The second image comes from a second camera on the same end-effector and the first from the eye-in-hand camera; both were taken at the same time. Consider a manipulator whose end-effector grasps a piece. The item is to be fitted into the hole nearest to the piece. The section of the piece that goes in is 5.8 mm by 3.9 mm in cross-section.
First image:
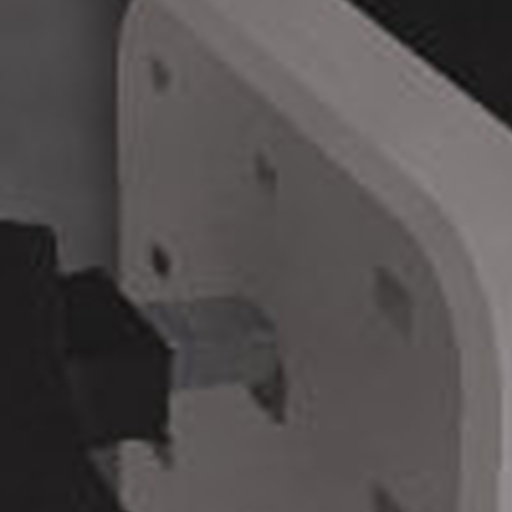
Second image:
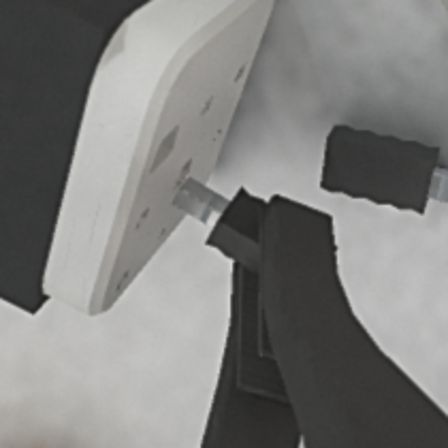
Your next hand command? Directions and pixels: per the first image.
Tilt the piece's tail end 5 degrees down in the image and 3 degrees farther from the camera, pivoting on its tip. Move the piece 2.6 mm down in the image and 2.3 mm farther from the camera. Then push it straight in.
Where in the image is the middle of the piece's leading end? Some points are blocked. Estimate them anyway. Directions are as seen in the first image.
(258, 338)
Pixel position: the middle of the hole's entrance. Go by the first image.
(264, 379)
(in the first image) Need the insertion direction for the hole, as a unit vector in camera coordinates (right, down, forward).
[0.95, -0.12, 0.28]
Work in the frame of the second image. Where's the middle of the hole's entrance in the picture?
(184, 171)
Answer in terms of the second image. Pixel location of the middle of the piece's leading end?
(181, 189)
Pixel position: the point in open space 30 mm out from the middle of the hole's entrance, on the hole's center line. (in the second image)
(333, 246)
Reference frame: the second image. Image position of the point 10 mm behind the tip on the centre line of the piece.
(228, 217)
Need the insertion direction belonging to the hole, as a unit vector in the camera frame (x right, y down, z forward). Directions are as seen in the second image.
[-0.89, -0.45, 0.04]
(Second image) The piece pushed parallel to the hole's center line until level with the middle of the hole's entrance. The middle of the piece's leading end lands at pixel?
(177, 187)
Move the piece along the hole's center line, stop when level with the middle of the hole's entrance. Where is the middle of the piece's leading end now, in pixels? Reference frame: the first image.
(268, 336)
